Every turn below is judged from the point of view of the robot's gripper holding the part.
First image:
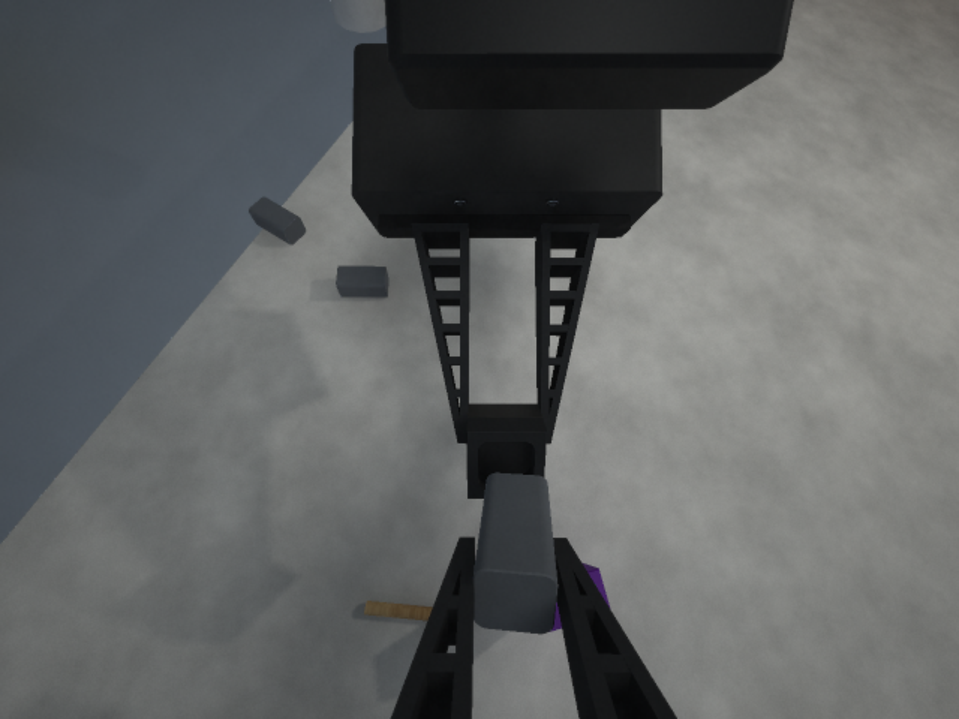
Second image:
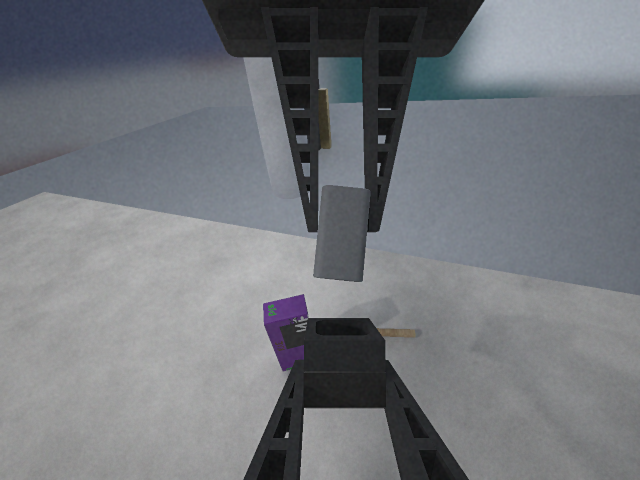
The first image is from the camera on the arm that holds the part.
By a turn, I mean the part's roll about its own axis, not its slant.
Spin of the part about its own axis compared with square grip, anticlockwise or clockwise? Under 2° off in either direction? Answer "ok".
ok
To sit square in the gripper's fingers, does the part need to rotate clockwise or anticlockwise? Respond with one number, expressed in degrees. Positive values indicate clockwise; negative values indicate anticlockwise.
0
